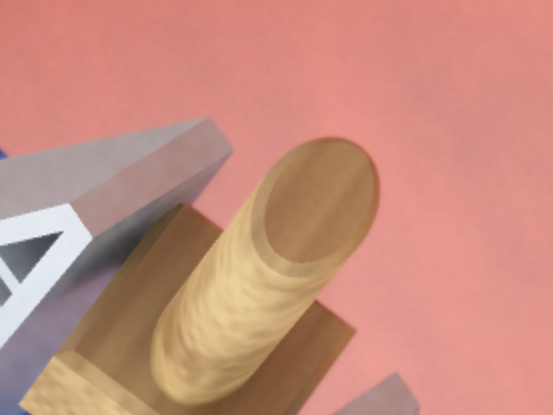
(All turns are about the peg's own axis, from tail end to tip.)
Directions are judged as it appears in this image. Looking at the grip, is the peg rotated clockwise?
no
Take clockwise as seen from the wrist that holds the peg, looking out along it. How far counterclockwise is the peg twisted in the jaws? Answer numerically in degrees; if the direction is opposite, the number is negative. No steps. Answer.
-18
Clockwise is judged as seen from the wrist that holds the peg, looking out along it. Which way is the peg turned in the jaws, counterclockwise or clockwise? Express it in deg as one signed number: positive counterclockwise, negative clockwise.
-18
